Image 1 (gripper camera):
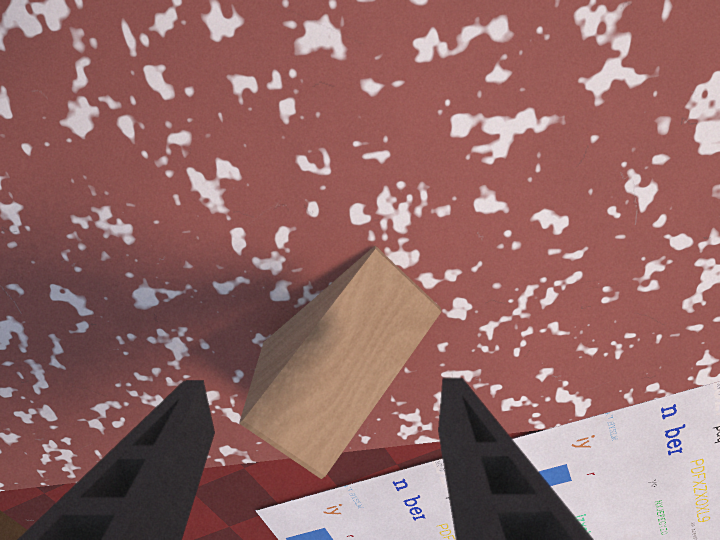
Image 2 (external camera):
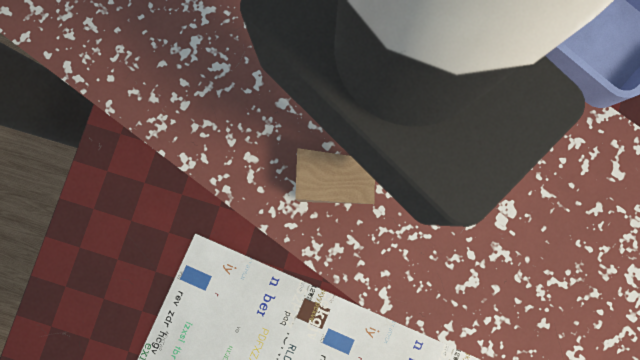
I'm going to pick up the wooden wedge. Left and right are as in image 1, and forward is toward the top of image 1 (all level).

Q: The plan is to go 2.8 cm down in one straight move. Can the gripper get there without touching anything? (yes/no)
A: yes
